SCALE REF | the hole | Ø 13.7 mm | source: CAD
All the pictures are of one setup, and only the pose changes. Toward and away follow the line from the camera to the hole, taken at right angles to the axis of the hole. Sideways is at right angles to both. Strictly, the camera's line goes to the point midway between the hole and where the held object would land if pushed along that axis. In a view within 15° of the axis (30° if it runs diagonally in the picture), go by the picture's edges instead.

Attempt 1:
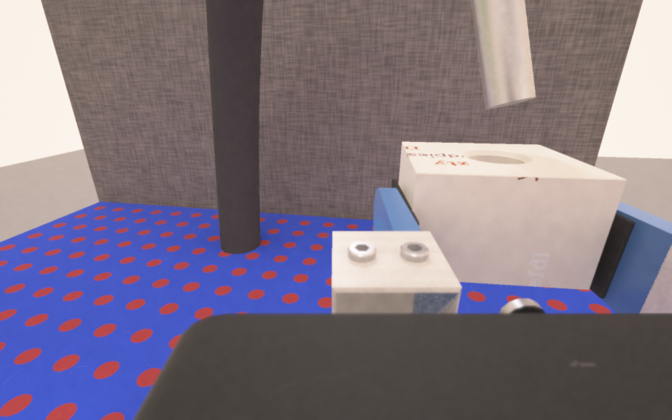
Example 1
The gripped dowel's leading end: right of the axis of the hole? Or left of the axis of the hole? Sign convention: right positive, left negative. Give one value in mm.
1
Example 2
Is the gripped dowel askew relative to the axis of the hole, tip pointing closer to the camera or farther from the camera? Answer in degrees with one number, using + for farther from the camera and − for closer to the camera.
-7
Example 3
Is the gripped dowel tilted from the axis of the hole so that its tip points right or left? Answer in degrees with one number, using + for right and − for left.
17
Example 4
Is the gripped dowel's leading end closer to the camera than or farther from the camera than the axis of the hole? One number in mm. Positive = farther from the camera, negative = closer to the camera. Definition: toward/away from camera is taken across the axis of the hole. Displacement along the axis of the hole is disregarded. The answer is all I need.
12
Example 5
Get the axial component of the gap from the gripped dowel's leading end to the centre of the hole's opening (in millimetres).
12 mm

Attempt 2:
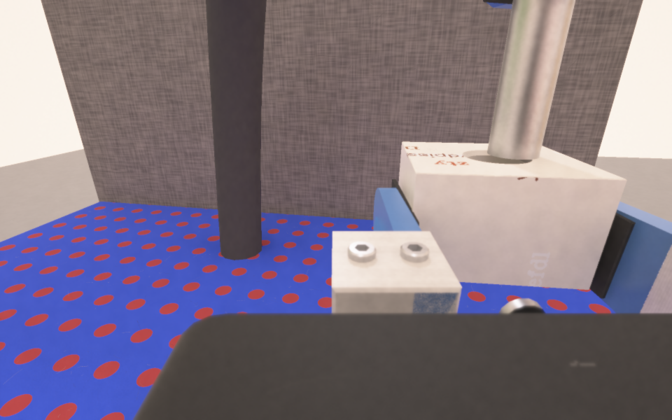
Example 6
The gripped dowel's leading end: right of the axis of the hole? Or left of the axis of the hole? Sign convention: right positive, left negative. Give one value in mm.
4
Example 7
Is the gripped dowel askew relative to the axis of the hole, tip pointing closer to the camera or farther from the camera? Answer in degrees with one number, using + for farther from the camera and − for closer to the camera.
0
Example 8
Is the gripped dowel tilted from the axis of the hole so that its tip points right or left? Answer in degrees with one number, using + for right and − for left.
0
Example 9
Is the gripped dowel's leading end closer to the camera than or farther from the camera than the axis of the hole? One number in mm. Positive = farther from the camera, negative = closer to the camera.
4
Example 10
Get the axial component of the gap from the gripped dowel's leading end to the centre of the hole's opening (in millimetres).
0 mm

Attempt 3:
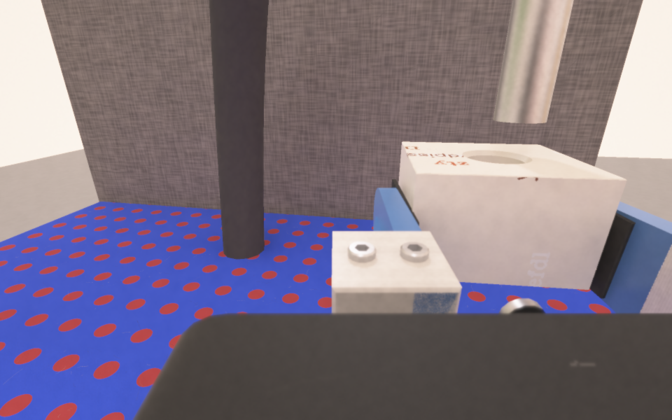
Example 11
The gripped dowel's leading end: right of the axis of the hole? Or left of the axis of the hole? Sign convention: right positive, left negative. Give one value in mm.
4
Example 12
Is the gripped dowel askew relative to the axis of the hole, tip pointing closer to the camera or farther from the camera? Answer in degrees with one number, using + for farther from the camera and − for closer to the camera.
-1
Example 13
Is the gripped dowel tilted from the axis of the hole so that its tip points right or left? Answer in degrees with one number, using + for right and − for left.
1
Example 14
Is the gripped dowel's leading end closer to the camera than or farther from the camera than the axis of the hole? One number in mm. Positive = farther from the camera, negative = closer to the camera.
6
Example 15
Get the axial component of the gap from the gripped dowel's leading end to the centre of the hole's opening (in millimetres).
8 mm

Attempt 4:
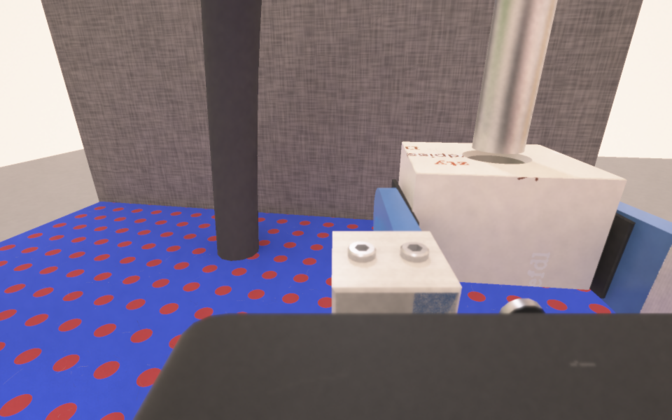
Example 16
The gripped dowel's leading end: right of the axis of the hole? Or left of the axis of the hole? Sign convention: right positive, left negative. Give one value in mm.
0
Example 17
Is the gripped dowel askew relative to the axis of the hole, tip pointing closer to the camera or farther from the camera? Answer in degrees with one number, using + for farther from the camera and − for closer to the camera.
0
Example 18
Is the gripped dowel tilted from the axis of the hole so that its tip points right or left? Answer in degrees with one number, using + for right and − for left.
0
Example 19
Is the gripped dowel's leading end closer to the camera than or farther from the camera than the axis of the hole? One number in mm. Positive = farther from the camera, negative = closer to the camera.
0
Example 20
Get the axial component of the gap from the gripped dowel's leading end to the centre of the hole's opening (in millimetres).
2 mm

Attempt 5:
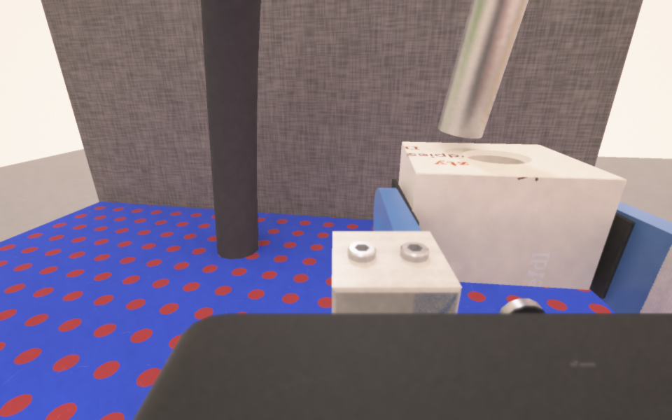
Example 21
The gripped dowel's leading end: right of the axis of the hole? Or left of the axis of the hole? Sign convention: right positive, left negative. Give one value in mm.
-10
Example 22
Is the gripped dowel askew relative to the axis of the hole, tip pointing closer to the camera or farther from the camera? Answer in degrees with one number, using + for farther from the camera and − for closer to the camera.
3
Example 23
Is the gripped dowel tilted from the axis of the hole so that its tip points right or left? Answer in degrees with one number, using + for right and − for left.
-9
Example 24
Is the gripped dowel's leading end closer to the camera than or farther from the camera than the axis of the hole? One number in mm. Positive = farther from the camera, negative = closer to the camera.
7
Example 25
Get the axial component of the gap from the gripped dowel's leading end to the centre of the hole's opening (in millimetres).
4 mm

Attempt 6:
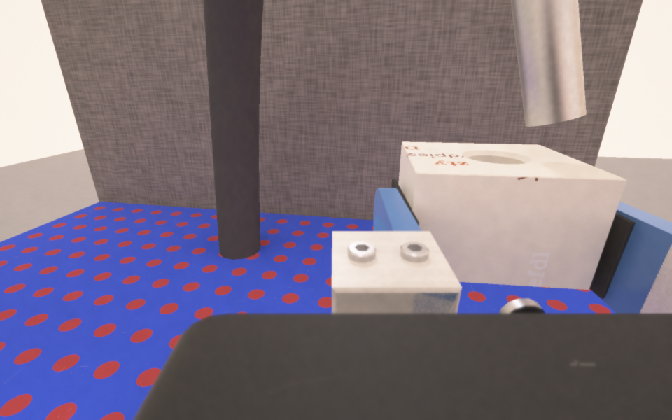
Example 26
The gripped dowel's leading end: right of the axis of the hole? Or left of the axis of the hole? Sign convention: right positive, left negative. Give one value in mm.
11
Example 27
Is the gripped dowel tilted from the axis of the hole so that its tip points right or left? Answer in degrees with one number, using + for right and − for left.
17
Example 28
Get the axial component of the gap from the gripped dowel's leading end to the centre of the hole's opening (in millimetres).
9 mm
